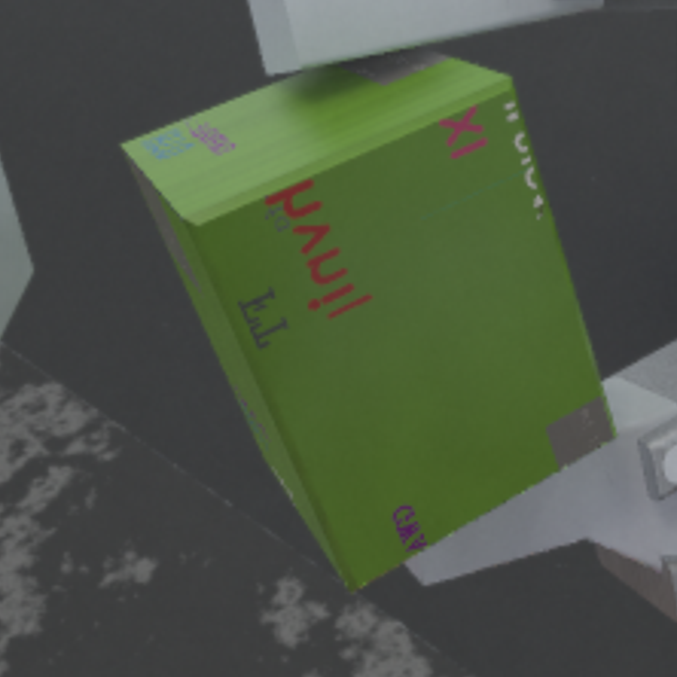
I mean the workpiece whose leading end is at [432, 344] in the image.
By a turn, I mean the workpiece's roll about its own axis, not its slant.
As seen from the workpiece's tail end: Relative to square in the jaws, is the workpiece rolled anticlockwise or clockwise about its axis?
Clockwise

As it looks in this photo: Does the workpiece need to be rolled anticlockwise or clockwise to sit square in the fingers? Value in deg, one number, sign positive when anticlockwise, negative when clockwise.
-10

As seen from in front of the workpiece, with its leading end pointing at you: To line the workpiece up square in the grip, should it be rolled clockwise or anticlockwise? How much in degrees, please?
Clockwise, 10 degrees
